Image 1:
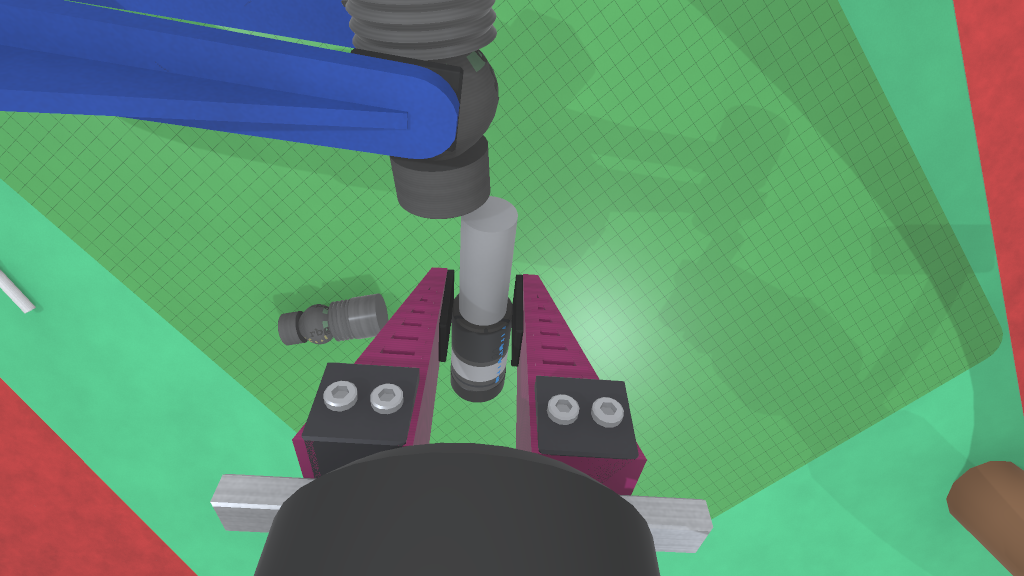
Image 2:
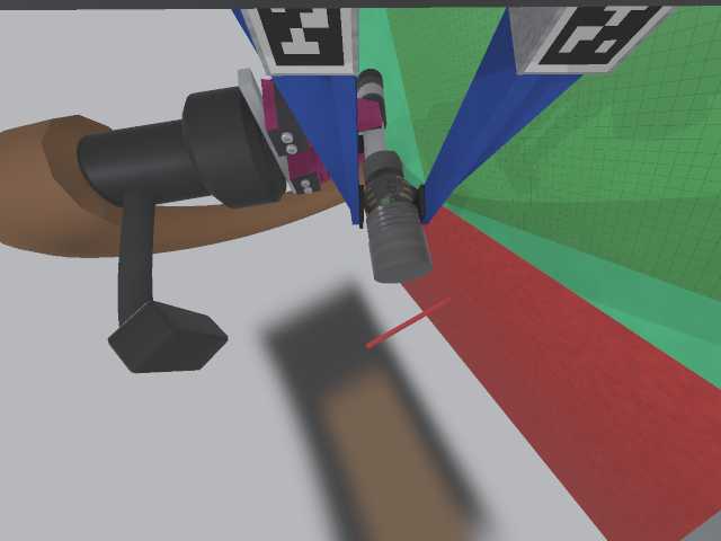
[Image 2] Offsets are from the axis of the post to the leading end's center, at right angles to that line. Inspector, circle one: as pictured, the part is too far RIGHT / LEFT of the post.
Right
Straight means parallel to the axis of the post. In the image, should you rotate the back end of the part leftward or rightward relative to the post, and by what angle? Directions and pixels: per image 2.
Leftward, 5°
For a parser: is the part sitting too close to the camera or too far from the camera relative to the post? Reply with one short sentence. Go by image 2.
It is too close to the camera.
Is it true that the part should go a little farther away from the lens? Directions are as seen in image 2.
Yes
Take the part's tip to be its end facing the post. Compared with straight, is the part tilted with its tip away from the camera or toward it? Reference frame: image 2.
It's tilted with its tip away from the camera.
